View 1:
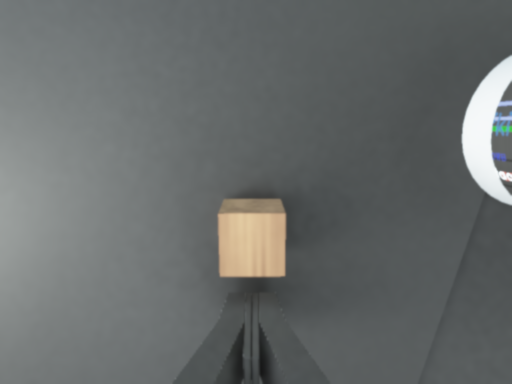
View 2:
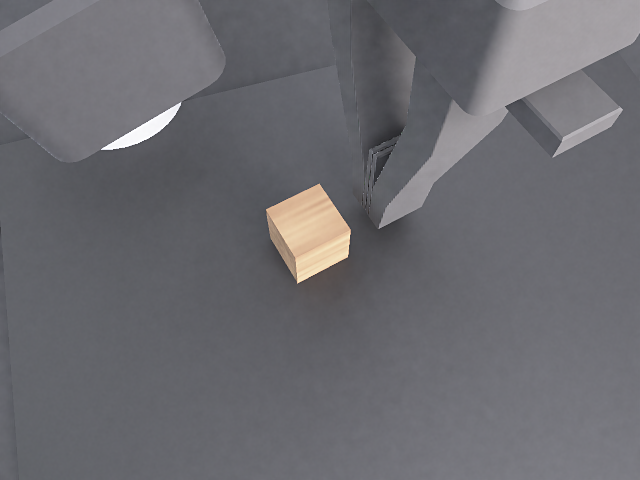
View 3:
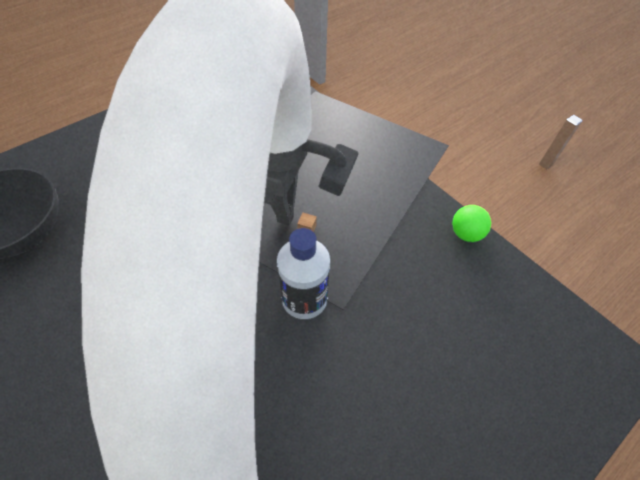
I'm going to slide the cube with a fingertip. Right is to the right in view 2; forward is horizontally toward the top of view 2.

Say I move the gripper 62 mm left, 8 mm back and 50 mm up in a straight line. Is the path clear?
No
